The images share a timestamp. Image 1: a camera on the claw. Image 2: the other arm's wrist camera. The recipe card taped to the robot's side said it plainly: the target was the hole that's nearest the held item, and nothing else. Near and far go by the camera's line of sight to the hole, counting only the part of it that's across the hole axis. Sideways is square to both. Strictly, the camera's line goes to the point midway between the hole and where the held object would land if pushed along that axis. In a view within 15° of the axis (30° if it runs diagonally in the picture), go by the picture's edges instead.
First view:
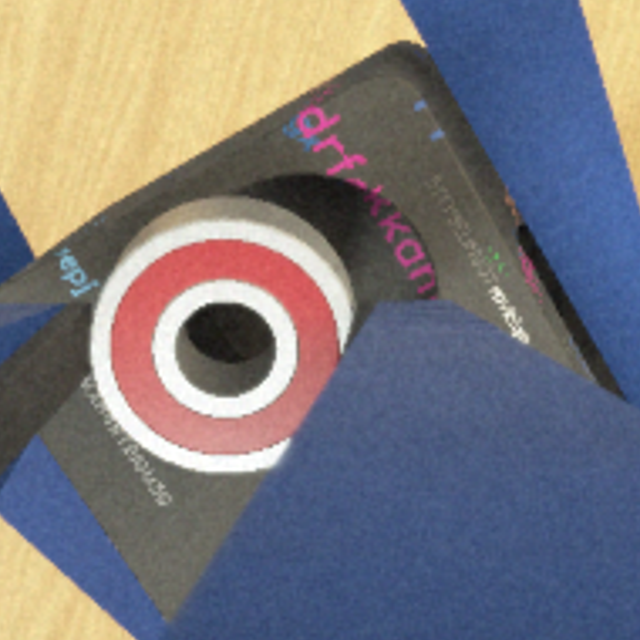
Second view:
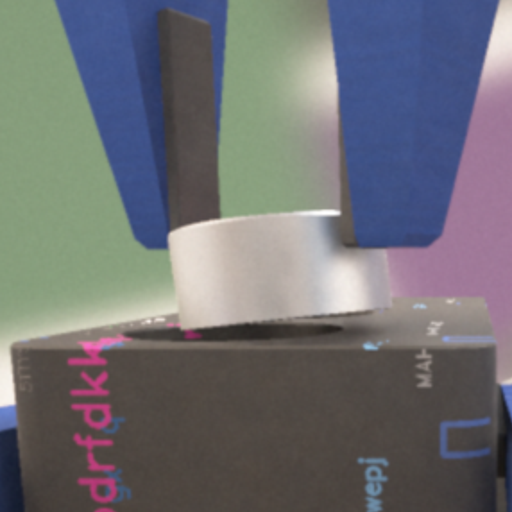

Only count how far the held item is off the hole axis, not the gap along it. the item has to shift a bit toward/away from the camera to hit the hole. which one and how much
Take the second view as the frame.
away, 4.7 mm

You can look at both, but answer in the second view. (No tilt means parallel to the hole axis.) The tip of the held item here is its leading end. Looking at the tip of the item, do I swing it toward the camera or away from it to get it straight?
Away

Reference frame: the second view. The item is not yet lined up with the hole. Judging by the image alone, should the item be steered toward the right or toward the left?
Toward the left

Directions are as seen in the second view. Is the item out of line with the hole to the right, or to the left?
right

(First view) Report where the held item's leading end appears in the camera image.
[231, 318]

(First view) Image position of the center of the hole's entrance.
[309, 301]

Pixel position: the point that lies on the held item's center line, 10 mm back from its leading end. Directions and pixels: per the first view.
[226, 346]

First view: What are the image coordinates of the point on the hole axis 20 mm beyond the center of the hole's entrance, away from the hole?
[283, 357]

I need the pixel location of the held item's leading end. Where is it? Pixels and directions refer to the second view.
[290, 318]

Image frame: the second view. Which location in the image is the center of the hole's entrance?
[237, 330]

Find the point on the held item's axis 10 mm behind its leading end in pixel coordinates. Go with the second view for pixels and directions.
[280, 238]

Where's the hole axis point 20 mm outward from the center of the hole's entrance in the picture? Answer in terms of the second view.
[229, 171]

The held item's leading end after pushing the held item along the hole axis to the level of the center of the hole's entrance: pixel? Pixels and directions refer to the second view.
[290, 332]

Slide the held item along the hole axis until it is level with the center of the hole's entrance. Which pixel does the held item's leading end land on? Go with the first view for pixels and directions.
[234, 314]
